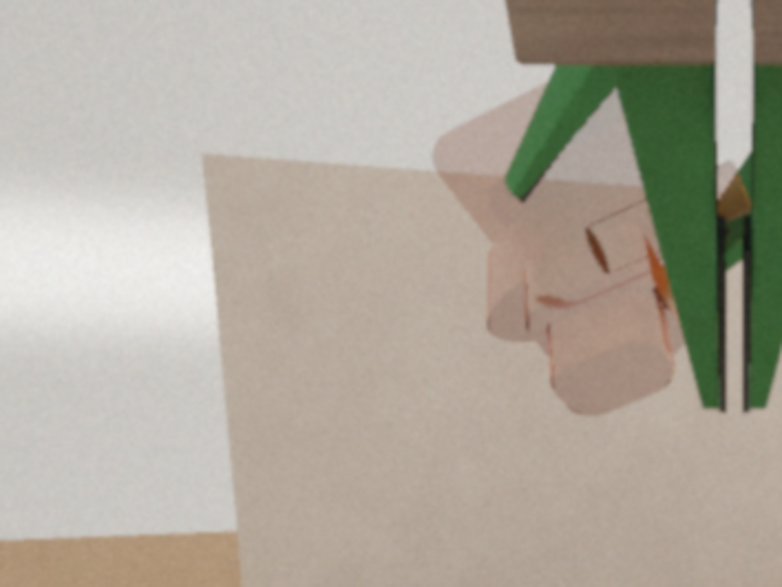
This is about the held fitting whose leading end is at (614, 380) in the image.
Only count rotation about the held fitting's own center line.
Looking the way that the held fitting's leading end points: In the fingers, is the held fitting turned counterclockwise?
yes
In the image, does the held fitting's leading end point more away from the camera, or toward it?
toward
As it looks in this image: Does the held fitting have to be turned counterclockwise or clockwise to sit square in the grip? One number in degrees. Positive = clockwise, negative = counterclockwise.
-20
